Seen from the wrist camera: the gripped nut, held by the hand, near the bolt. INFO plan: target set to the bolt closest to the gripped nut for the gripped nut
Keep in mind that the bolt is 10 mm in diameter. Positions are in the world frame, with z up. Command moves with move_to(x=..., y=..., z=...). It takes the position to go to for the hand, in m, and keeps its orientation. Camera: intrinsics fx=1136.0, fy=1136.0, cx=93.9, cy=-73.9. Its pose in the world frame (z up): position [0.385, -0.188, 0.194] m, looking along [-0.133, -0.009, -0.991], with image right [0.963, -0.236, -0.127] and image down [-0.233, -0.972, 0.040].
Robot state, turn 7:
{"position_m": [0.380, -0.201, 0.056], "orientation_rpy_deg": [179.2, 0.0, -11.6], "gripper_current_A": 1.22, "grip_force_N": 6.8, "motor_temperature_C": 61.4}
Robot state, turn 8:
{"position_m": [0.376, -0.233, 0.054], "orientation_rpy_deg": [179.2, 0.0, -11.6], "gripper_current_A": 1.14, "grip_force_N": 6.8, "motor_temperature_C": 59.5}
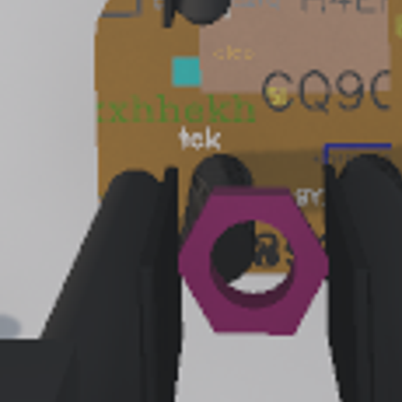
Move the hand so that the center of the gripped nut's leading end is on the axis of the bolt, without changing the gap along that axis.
move_to(x=0.372, y=-0.233, z=0.054)
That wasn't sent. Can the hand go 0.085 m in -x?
move_to(x=0.291, y=-0.233, z=0.054)
